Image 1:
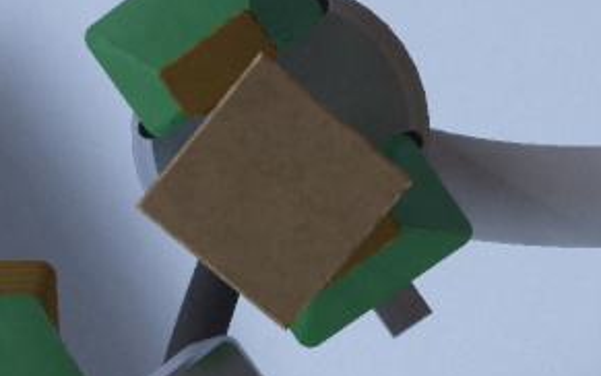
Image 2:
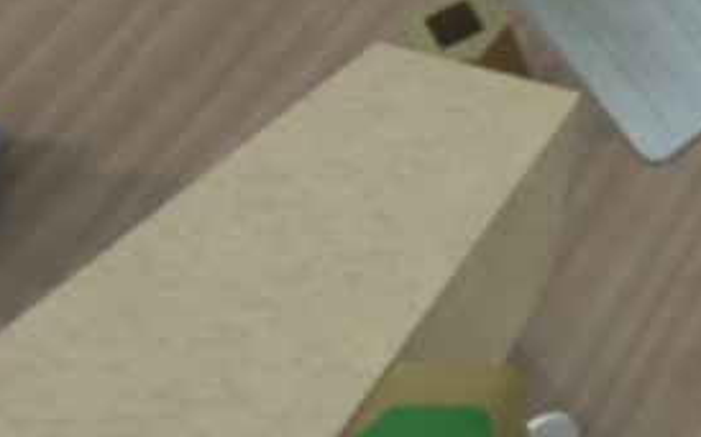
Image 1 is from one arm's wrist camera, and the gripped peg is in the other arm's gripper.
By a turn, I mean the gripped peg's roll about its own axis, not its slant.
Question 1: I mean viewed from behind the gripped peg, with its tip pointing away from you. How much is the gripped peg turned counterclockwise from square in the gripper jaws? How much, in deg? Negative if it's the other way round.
-14.7
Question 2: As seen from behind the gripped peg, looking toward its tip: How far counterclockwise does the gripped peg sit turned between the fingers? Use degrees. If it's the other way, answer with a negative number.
-14.7
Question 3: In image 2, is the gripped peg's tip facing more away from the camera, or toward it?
away
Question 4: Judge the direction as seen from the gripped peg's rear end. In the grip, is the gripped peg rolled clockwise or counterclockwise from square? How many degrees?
14.7 degrees clockwise
